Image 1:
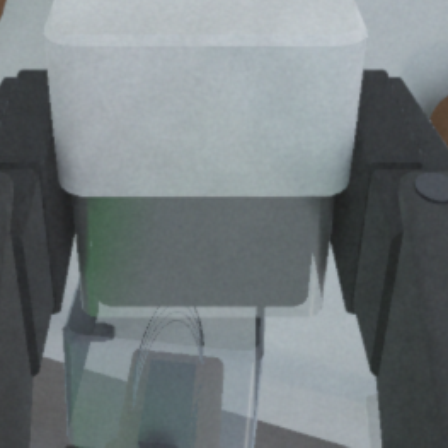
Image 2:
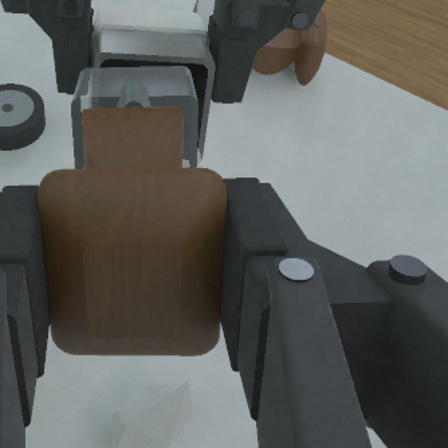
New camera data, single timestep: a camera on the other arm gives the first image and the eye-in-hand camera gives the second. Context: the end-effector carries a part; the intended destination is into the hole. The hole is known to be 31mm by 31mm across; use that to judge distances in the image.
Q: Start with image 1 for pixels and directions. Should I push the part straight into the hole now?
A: No. Swing the part's back end 2 degrees to the right and 2 degrees away from the viewer, pivoting on its tip. Roll it 5 degrees clockwise, as seen from its back end. Move the part 4.6 mm to the right and 1.4 mm away from the viewer. Then slide it straight in.
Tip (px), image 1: (172,271)
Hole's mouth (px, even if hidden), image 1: (200,229)
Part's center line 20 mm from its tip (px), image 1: (169,358)
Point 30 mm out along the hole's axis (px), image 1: (199,357)
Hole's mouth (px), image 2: (150,111)
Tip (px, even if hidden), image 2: (135,116)
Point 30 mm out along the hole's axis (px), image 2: (156,160)
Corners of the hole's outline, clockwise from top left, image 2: (100,58), (209,64), (196,160), (95,154)
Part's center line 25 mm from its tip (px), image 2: (135,156)
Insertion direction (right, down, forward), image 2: [0.02, -0.45, 0.89]
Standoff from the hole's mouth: 7.6 mm
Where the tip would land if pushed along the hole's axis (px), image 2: (135,106)
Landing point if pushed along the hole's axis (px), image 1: (172,235)
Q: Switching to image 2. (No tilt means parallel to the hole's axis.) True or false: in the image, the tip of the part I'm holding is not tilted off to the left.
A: True
